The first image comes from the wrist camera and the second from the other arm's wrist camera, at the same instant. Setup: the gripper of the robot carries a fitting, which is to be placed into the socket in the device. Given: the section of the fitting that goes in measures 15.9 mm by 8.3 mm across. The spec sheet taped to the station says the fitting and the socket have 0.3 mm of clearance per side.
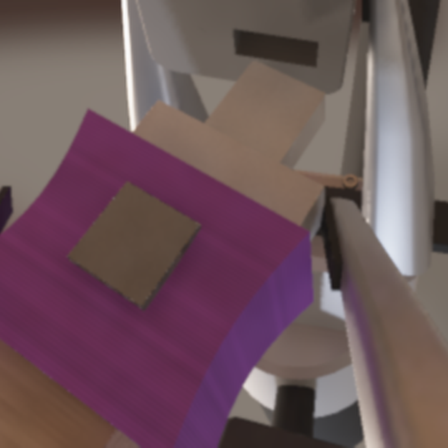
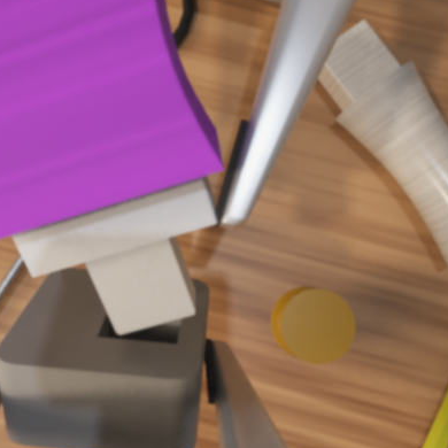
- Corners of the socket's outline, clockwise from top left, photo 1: x=232, y=28, x=318, y=41, x=316, y=67, x=234, y=54
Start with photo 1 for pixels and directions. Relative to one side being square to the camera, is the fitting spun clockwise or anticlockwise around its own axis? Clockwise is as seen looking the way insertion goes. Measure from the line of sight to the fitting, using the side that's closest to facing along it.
Anticlockwise
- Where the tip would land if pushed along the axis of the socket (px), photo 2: x=157, y=339
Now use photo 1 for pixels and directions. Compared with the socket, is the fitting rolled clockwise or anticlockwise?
Anticlockwise
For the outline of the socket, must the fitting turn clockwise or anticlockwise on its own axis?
Clockwise
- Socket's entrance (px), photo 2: x=140, y=327
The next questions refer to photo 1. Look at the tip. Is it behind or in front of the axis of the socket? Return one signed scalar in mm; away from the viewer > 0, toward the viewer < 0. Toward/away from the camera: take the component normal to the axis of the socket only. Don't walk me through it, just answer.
2.9
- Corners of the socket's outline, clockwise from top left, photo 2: x=107, y=312, x=181, y=318, x=177, y=344, x=97, y=336
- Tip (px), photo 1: x=290, y=88
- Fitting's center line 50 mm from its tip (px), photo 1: x=126, y=317
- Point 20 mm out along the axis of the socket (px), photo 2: x=141, y=243
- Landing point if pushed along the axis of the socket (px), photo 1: x=296, y=61
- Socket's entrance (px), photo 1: x=275, y=48
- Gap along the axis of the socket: 6.3 mm
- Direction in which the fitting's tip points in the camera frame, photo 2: [0.30, 0.87, 0.38]
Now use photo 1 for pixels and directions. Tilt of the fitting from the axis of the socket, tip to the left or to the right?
Right
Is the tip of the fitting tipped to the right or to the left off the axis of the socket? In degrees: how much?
Right, 21 deg
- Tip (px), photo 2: x=158, y=313
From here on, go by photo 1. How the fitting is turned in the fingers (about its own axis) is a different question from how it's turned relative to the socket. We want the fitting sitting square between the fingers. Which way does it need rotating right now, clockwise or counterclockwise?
It needs rotating clockwise, by 9°.
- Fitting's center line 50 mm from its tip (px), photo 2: x=54, y=59
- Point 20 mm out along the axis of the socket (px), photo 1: x=254, y=139
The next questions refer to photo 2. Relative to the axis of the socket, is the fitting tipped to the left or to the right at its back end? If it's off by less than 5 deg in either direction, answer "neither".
Left
